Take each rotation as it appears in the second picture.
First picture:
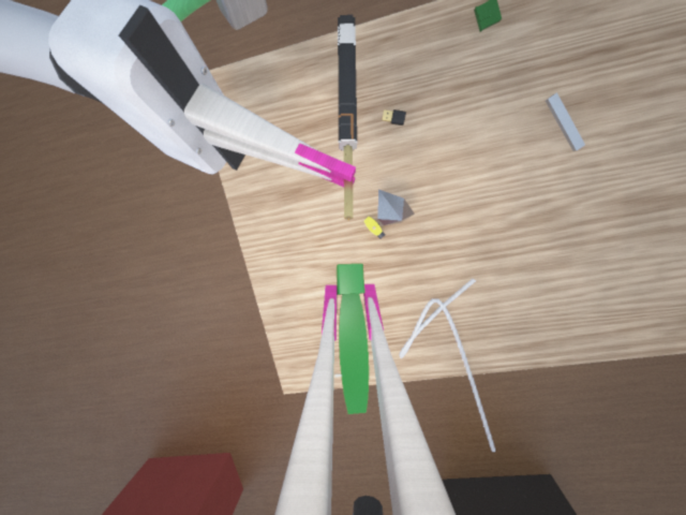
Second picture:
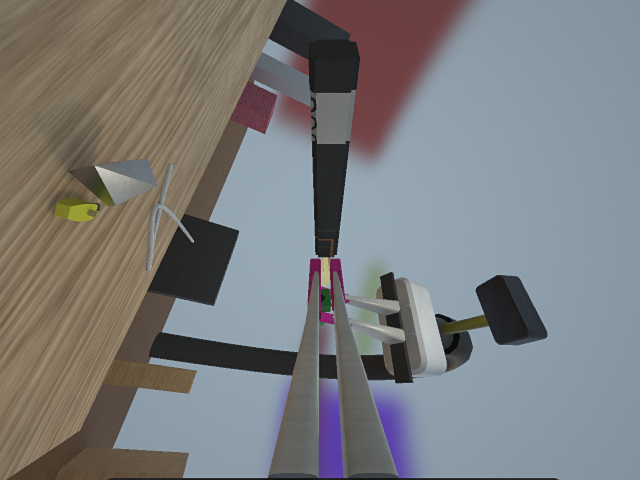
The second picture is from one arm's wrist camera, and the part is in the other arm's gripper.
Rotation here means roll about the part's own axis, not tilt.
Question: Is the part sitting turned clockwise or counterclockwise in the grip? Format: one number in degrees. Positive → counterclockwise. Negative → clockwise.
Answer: 5

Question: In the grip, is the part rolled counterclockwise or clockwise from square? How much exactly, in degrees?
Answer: counterclockwise, 5 deg

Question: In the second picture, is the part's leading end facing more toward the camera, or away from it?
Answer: toward
